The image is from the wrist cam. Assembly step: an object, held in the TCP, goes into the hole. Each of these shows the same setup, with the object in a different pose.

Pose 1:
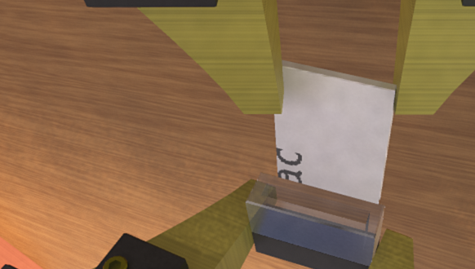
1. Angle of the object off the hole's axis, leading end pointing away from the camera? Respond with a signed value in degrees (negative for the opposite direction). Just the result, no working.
-6
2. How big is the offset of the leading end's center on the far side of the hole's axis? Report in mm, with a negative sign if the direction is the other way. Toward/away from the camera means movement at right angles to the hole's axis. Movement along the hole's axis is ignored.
1.4
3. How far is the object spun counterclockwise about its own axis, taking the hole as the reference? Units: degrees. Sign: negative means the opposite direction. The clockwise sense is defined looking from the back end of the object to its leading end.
0
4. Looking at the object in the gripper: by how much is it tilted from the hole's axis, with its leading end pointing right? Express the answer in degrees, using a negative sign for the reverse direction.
-2
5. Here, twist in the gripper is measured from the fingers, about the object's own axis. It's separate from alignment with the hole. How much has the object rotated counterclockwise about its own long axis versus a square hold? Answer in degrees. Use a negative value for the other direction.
-17
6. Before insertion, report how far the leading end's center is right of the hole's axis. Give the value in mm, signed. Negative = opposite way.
3.2

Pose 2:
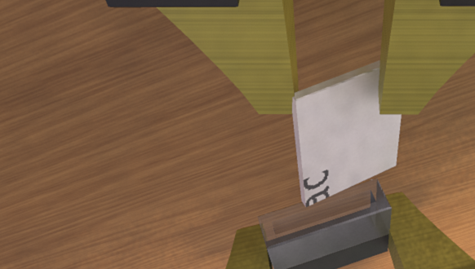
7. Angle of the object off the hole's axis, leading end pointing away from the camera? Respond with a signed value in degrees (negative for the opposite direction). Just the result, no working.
-6
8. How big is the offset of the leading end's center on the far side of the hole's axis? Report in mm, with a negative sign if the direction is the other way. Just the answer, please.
1.8
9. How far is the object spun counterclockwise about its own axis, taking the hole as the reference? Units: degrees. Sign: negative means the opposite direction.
11
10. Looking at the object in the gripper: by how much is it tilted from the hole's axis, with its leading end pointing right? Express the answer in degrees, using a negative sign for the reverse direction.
-2
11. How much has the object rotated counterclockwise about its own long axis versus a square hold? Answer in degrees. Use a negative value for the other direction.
30
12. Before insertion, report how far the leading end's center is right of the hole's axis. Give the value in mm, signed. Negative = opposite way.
6.6

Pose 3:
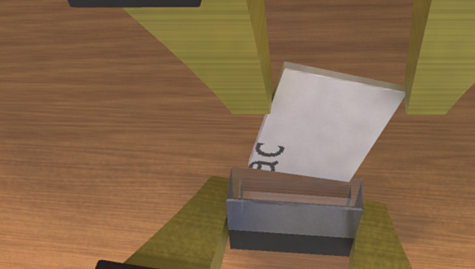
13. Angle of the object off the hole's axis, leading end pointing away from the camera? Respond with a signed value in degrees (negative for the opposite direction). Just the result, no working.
-1
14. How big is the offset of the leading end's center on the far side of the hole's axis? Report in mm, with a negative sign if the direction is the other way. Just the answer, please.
2.7
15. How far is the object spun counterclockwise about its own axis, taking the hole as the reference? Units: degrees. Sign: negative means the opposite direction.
4
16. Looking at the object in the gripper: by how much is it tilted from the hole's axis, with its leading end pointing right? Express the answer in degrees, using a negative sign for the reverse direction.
-12
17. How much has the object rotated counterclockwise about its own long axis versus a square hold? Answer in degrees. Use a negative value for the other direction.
4
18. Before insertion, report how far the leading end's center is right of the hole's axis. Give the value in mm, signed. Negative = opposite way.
0.4

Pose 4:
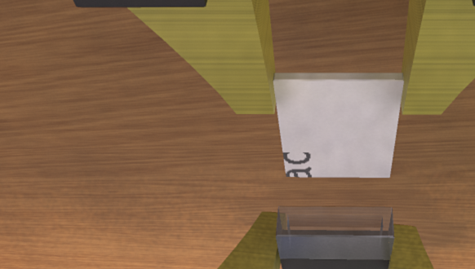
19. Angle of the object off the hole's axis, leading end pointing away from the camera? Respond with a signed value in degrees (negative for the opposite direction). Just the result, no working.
0
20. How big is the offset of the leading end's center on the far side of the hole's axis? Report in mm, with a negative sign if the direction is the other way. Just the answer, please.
-0.2
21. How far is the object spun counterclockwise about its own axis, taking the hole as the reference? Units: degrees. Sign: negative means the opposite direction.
0
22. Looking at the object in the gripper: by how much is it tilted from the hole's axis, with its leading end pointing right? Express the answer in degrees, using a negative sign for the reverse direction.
0
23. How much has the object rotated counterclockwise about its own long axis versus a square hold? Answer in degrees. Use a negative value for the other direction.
0
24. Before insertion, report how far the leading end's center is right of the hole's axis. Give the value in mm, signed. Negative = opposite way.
0.7

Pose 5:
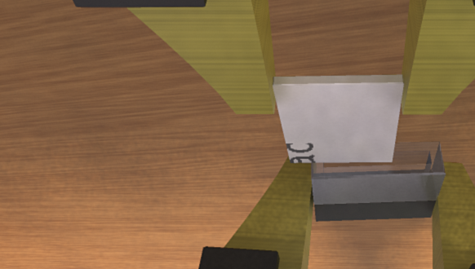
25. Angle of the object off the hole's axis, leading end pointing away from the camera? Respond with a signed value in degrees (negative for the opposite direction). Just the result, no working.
4
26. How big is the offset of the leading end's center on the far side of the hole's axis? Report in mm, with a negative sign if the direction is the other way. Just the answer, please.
-0.8
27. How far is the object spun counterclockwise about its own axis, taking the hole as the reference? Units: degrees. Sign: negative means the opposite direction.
-2
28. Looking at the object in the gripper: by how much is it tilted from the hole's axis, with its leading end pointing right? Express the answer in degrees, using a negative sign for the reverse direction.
1
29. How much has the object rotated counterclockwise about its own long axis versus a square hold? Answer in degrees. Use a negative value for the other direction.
0
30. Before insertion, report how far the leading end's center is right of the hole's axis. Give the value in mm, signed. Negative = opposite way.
-8.5

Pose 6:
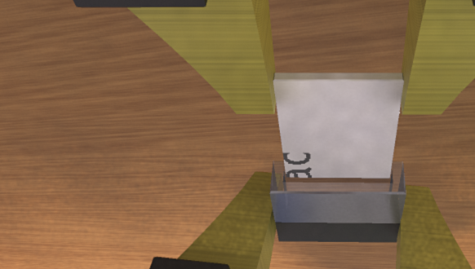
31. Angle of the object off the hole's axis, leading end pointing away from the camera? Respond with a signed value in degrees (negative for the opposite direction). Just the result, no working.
0
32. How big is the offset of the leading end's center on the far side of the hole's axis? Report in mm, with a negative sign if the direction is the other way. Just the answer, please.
0.0
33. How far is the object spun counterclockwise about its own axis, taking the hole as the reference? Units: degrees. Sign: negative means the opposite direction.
0
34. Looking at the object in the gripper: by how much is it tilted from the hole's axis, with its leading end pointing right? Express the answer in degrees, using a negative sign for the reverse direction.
0
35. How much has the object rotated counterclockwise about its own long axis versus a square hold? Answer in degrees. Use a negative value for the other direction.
0
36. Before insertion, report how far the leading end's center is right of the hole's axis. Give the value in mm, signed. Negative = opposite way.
0.0

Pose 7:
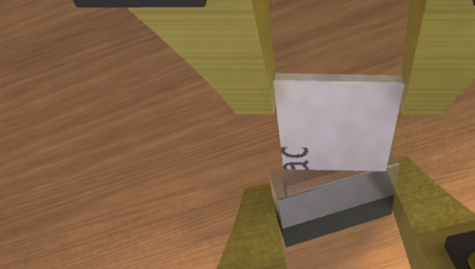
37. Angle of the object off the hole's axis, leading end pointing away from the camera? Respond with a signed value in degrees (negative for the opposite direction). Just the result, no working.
5
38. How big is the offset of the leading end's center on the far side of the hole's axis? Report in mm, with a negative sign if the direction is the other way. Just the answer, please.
-3.6
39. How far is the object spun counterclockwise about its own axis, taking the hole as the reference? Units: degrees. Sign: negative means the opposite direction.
-20
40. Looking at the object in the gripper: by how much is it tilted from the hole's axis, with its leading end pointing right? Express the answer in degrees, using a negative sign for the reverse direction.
-2
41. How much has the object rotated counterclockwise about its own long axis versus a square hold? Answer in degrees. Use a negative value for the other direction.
0
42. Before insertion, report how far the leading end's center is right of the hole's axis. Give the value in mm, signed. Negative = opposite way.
0.3

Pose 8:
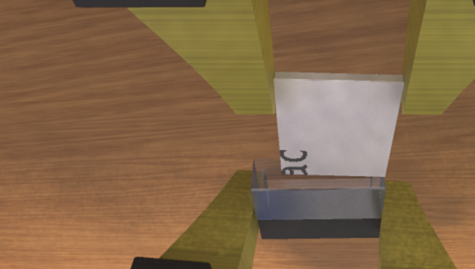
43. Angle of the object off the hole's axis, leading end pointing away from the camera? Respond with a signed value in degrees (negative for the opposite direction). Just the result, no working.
1
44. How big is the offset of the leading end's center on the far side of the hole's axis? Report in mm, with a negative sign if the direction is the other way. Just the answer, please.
-0.4
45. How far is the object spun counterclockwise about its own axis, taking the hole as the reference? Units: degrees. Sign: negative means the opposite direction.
-1
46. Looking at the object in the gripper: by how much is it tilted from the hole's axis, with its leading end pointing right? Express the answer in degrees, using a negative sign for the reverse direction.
-2
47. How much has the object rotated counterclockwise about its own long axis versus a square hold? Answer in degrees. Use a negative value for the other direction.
0
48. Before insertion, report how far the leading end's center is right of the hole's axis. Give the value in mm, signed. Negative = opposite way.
3.6
